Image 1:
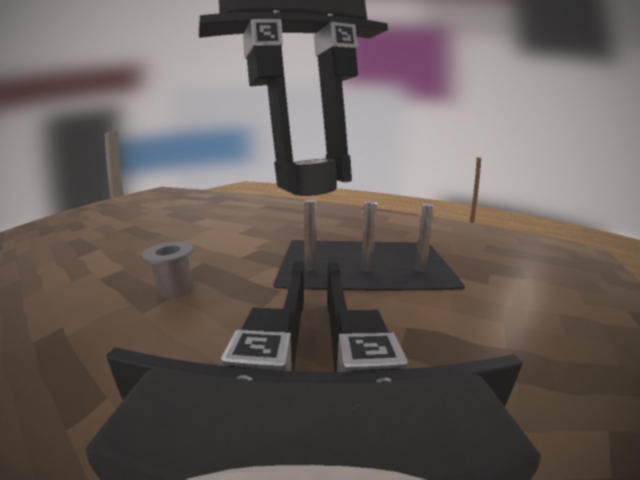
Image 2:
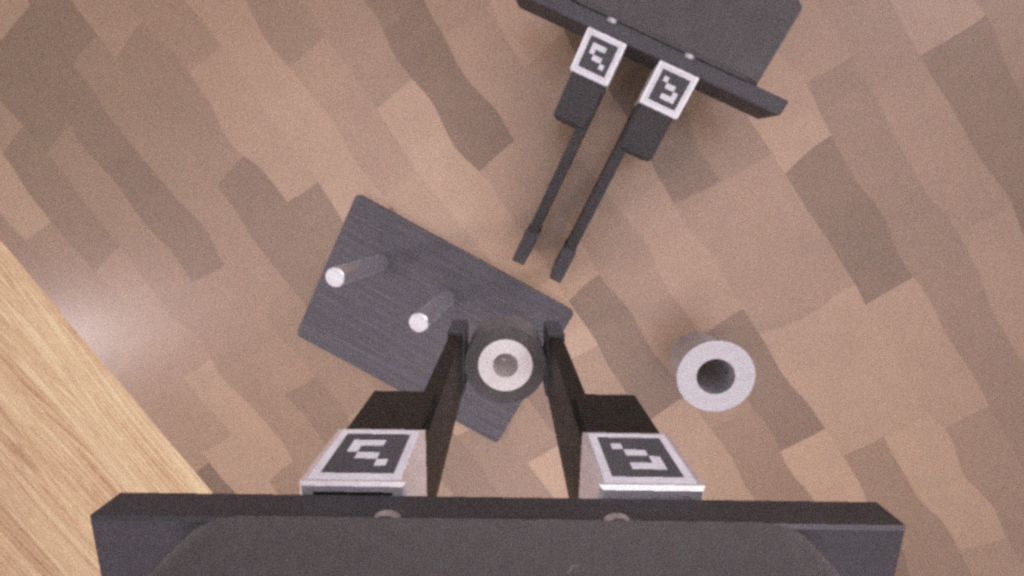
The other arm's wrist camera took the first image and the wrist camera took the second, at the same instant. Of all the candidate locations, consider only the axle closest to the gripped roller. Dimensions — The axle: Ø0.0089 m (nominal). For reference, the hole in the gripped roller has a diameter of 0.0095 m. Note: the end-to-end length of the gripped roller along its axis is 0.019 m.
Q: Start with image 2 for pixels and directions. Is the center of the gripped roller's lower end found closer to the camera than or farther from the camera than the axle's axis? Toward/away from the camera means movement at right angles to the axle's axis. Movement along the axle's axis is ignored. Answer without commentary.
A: closer
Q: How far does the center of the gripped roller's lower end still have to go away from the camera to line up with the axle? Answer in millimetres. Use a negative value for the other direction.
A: 12.8
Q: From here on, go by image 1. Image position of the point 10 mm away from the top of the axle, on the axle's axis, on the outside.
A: x=310, y=186
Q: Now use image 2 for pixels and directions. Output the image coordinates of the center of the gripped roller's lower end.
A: x=505, y=348
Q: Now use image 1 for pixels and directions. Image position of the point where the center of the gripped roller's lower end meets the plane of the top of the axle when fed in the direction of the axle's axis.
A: x=314, y=204
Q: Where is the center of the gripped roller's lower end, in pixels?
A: x=314, y=190
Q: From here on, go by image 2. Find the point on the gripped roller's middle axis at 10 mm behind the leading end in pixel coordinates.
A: x=505, y=357
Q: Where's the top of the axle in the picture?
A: x=502, y=368
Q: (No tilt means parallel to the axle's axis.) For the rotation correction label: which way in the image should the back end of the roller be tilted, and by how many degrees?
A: Left, 6°
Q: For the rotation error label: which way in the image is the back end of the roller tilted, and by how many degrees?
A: Right, 6°
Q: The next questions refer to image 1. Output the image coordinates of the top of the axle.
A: x=310, y=200
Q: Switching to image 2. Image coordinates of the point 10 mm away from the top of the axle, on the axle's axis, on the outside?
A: x=499, y=377
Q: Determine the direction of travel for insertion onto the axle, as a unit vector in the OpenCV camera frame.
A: [0.10, -0.19, 0.98]
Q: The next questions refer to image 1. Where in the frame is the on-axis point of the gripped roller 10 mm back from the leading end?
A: x=312, y=175
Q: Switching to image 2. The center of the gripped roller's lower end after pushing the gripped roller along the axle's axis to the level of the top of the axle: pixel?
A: x=508, y=341
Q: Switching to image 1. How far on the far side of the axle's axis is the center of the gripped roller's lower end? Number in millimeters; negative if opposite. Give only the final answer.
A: -12.5
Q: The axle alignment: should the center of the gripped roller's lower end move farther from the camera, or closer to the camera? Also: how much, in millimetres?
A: 12.5 mm farther
